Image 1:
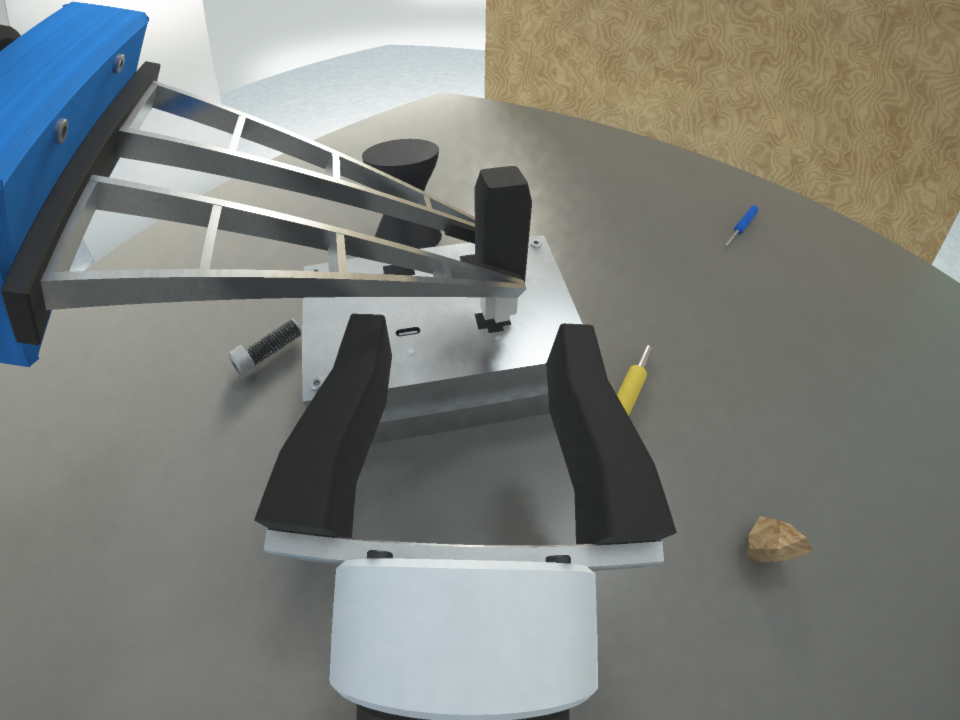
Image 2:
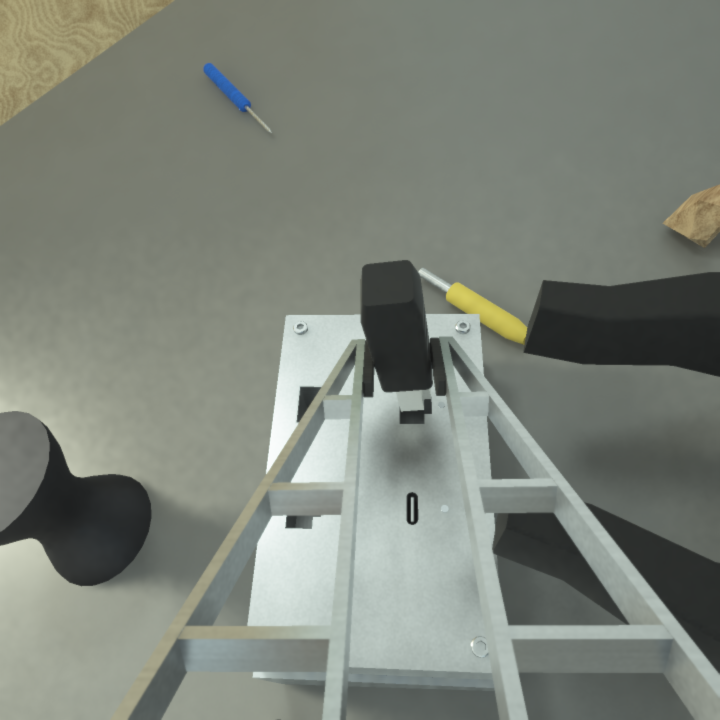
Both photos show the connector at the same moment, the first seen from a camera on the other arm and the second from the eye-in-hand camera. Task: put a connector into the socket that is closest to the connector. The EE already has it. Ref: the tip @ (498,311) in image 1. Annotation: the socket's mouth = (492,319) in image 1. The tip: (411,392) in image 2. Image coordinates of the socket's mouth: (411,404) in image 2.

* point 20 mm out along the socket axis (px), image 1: (497,282)
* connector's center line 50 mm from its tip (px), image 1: (502,191)
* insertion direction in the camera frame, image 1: [-0.05, 0.53, 0.84]
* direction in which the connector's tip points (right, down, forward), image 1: [0.00, 0.61, 0.80]
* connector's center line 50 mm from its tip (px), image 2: (390,295)
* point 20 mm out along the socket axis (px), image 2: (411,371)
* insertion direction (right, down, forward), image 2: [0.08, 0.52, 0.85]
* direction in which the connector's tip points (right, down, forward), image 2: [0.17, 0.49, 0.86]
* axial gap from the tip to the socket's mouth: 4 mm
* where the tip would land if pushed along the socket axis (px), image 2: (411,399)
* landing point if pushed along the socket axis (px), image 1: (497,318)
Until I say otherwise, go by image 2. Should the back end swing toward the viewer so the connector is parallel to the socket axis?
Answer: no
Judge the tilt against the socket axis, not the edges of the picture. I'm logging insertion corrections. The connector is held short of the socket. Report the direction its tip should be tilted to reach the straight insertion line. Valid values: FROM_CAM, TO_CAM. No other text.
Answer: TO_CAM
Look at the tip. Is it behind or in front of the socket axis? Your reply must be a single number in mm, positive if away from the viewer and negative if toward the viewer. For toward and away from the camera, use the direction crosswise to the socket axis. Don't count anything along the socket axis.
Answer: 2
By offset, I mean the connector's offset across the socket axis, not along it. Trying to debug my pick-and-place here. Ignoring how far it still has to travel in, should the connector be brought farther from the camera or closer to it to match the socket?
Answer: Closer
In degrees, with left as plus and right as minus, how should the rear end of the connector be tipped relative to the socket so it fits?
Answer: -5.6°
